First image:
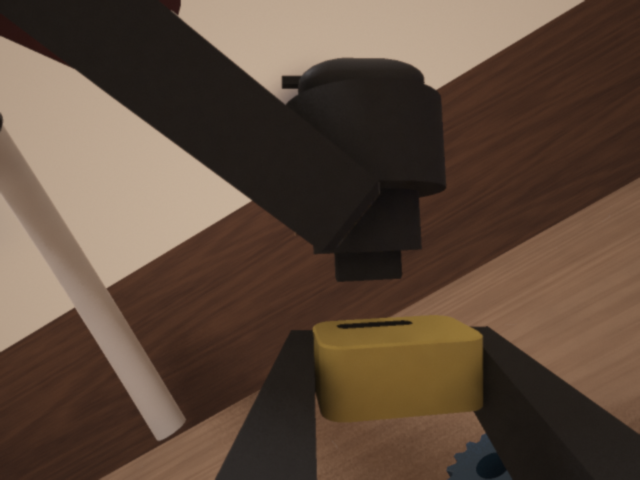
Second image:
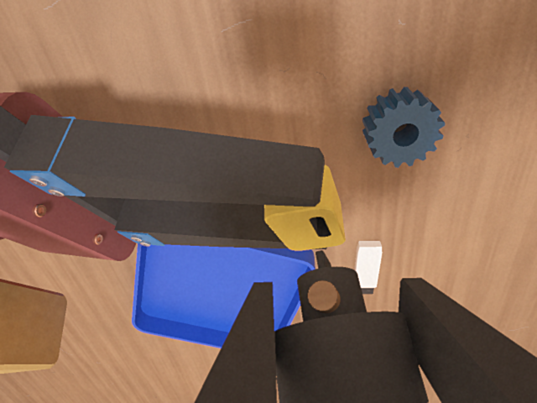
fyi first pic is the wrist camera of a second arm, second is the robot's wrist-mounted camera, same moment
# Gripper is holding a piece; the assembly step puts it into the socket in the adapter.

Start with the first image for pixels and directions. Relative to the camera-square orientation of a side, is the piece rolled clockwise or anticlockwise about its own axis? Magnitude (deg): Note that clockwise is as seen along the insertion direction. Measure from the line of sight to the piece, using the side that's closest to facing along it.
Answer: 13° anticlockwise
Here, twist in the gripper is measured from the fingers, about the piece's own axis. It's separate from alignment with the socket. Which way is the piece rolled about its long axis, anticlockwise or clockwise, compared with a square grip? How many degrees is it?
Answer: 17° anticlockwise
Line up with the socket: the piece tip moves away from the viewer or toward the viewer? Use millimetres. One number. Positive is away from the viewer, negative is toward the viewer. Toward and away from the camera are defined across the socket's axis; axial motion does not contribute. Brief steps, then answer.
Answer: The first image: tip at [369, 280], socket at [374, 324]
The second image: tip at [323, 258], socket at [320, 227]
Let g be the gap along the axis, d the offset away from the first image's camera, and s the offset to the right in the first image
s ≈ -1.1 mm
In the first image it looks 10.7 mm out along the axis: 0.97 g + 0.25 d = 10.7
In the second image it looks -0.1 mm across the axis (right is positive): 1.0 d - 0.09 s = -0.1
Solving: g = 11.1 mm, d = -0.2 mm
Answer: 0.2
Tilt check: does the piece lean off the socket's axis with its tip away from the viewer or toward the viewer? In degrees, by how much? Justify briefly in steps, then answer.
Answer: If it were straight, the piece would be seen about 81° from end-on
It's seen about 86° from end-on
Its back end leans 86 - 81 = 5° away from the viewer, so its tip points toward the viewer
Answer: 5° toward
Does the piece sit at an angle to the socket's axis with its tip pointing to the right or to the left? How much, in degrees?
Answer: 1° right
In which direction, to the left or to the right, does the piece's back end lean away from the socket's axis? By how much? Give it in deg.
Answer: 1° left
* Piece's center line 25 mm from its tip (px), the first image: [364, 179]
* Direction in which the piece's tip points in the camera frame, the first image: [0.04, 1.00, -0.04]
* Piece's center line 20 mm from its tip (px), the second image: [335, 322]
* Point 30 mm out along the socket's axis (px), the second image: [330, 319]
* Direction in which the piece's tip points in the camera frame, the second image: [-0.11, -0.87, 0.47]
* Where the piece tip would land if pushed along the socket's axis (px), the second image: [320, 226]
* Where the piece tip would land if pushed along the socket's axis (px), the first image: [370, 324]
